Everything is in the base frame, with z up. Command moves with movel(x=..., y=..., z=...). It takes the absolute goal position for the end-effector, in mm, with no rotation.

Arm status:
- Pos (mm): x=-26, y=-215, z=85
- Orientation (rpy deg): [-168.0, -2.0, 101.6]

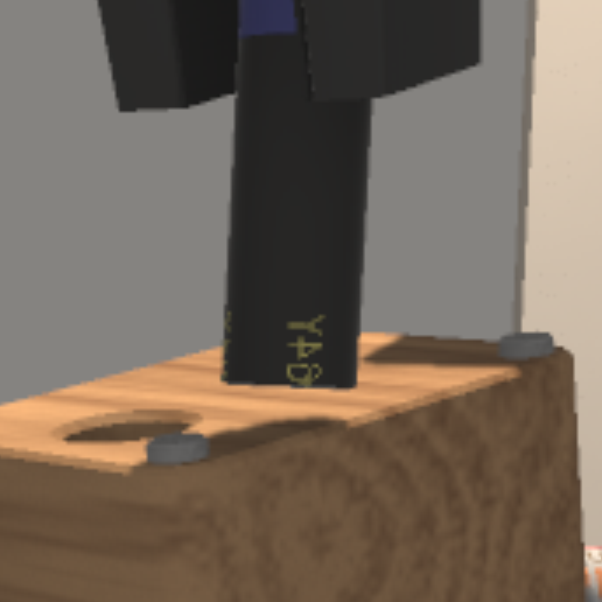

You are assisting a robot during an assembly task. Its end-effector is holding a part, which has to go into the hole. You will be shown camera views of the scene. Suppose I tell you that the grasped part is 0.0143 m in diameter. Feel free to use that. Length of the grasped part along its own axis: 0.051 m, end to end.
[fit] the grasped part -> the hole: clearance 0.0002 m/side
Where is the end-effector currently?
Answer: x=-26, y=-215, z=85

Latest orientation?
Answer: [-168.0, -2.0, 101.6]

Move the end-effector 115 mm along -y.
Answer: movel(x=-26, y=-330, z=85)
